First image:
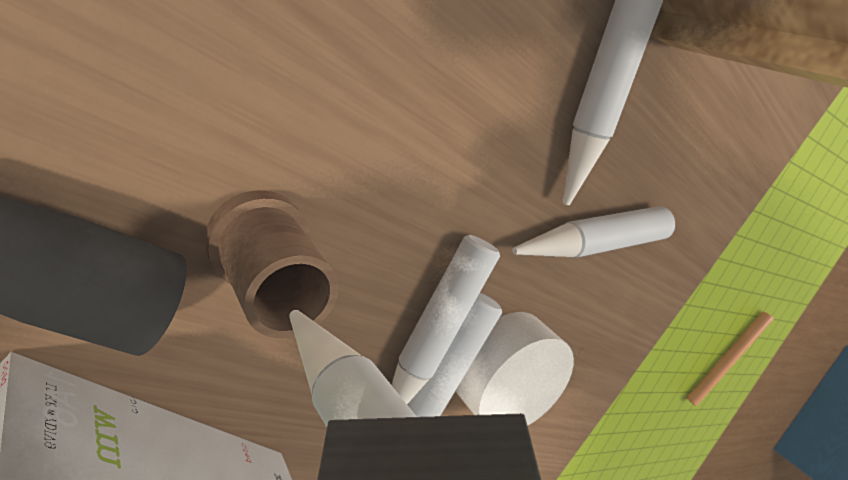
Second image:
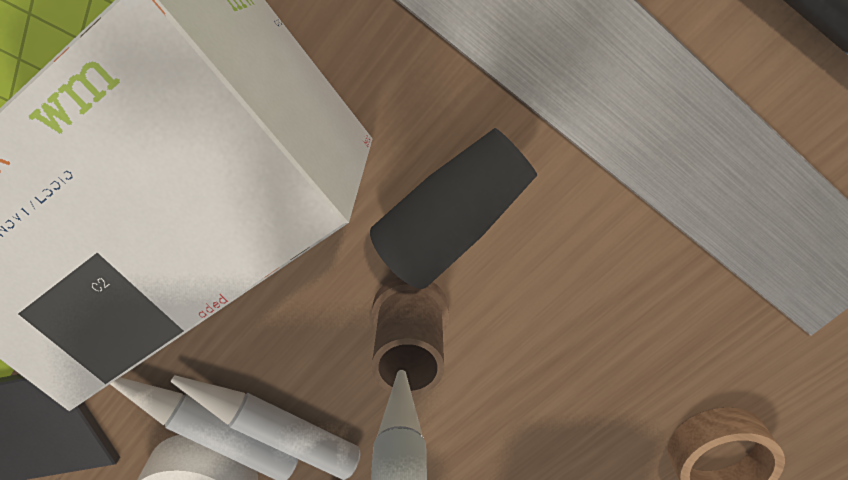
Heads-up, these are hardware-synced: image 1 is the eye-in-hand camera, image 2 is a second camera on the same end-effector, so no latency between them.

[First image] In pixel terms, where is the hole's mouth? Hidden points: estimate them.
[293, 298]
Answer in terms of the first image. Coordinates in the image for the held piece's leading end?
[294, 314]
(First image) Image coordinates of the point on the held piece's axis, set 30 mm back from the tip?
[365, 414]
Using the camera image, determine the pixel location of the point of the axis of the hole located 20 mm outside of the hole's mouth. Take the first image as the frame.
[329, 359]
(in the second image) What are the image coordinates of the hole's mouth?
[408, 368]
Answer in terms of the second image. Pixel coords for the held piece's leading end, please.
[401, 373]
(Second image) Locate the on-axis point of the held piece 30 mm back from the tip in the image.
[399, 475]
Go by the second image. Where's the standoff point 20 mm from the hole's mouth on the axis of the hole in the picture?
[405, 425]
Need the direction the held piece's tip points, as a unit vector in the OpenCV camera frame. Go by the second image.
[-0.02, -0.50, 0.86]
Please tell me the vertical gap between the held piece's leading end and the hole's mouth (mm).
3.2 mm
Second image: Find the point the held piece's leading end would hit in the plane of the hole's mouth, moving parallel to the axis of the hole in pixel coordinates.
[402, 365]
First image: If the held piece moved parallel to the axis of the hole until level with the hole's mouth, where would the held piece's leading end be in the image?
[289, 306]
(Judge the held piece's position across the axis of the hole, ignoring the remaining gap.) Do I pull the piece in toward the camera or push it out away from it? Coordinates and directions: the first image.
Pull it in toward the camera, 1.3 mm.
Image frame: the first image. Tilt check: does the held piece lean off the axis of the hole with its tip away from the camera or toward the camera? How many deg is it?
0 degrees
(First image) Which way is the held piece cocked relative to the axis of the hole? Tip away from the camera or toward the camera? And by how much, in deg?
0 degrees
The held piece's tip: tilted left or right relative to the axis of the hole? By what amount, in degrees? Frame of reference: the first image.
Left, 3 degrees
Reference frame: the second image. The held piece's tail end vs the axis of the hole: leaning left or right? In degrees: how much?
Right, 1 degree
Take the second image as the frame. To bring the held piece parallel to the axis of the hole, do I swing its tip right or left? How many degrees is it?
Right, 1 degree
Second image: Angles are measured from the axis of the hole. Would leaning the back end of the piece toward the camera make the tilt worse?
No
